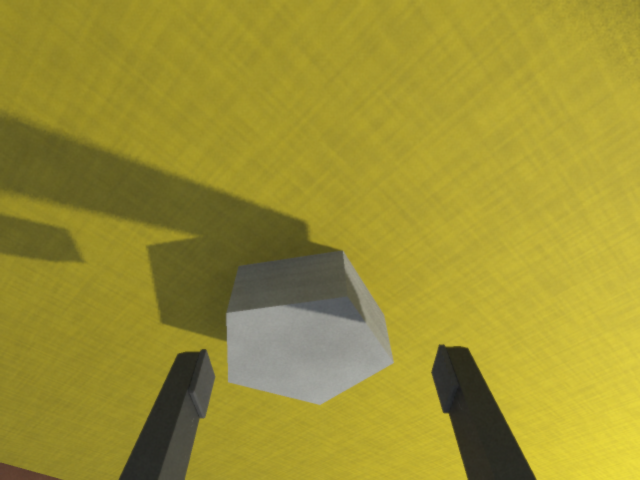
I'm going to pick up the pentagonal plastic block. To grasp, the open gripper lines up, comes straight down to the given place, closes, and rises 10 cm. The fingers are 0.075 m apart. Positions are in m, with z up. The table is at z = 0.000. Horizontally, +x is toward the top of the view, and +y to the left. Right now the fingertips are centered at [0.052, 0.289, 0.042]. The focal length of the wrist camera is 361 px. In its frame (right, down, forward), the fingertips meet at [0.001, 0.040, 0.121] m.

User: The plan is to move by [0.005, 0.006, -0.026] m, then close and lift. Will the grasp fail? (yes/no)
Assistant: no
